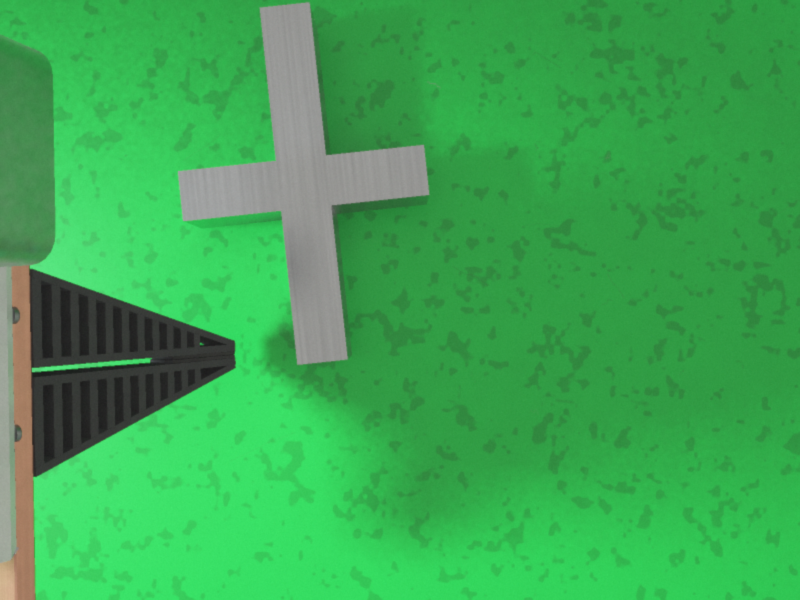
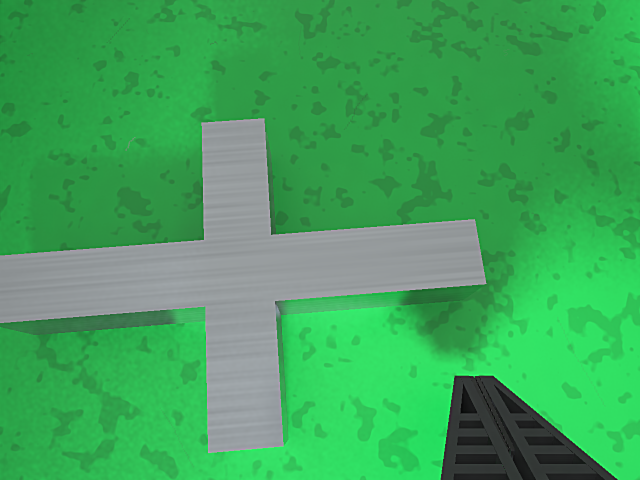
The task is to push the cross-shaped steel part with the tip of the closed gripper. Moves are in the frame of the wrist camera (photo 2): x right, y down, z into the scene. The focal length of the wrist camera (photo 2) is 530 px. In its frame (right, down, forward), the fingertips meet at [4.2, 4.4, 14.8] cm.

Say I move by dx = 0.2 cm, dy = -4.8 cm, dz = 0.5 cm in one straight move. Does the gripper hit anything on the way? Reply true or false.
true

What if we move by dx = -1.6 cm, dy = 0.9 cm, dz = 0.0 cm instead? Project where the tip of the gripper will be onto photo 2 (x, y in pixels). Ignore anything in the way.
[413, 427]

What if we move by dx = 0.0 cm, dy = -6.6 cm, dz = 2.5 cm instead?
[449, 171]

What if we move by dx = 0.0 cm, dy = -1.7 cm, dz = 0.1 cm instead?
[470, 335]
